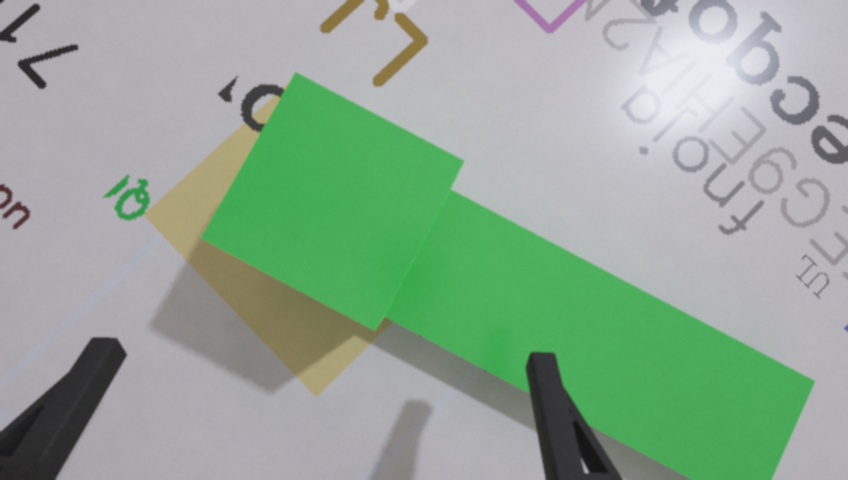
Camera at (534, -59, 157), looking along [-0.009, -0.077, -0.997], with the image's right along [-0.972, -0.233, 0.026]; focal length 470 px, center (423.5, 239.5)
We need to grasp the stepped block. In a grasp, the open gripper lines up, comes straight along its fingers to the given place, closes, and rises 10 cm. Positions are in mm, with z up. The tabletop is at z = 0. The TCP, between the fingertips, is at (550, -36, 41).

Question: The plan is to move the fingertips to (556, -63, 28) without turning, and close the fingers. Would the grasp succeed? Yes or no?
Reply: Yes

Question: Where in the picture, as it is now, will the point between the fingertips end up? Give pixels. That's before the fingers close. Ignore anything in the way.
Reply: (337, 243)
